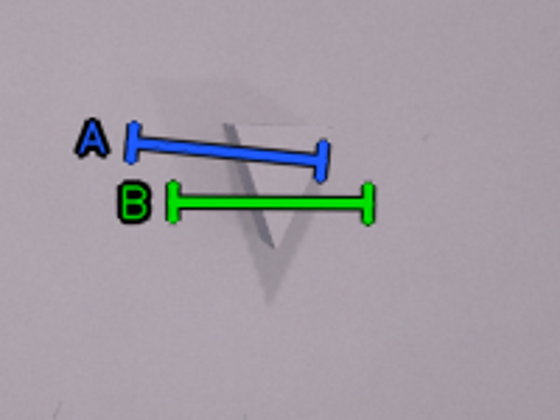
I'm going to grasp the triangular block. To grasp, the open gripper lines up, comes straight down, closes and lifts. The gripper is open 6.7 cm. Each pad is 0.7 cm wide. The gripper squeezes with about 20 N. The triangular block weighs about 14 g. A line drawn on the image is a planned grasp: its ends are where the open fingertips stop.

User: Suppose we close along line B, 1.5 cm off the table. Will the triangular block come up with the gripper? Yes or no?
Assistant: Yes
